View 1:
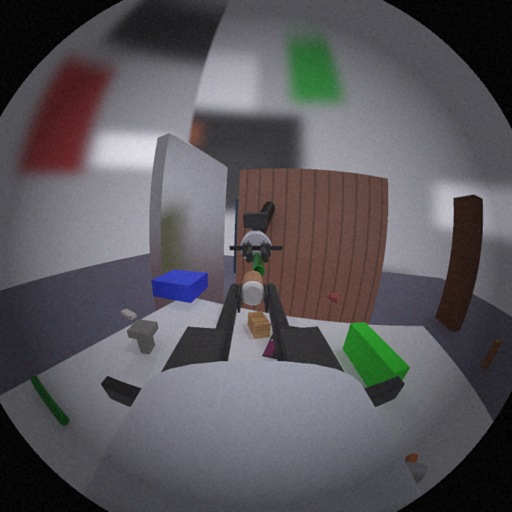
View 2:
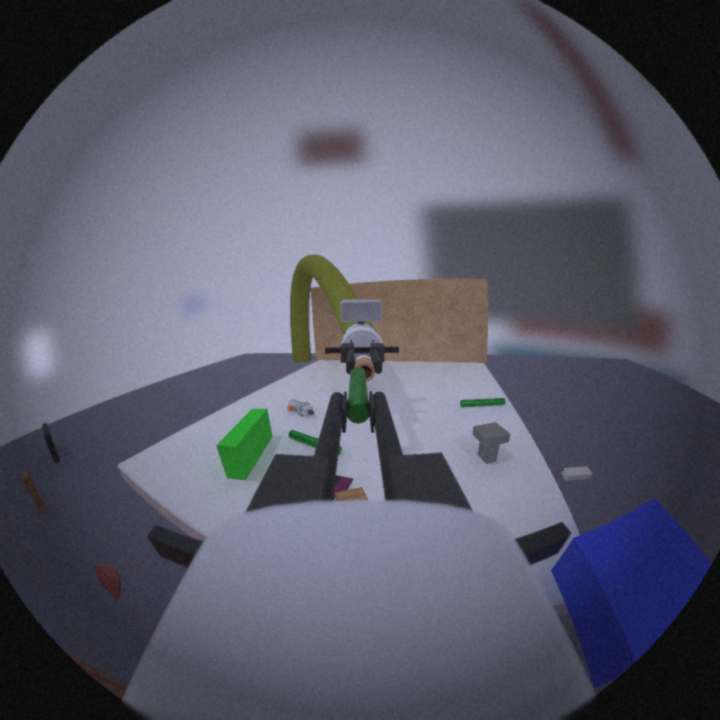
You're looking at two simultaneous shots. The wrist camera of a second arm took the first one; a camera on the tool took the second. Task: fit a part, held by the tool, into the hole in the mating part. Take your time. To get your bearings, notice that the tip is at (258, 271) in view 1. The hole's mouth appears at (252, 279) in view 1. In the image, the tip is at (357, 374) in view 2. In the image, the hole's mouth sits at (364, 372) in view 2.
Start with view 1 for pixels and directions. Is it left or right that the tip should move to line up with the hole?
left

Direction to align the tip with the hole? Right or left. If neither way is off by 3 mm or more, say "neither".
left

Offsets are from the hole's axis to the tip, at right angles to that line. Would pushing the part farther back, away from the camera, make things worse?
No
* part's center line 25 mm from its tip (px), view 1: (258, 266)
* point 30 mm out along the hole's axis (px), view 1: (252, 272)
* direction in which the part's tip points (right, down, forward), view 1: [0.00, 0.20, -0.98]
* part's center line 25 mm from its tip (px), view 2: (357, 381)
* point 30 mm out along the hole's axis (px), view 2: (365, 381)
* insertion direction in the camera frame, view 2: [0.01, -0.22, 0.97]
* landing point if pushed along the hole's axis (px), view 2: (357, 368)
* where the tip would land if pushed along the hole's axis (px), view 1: (259, 276)
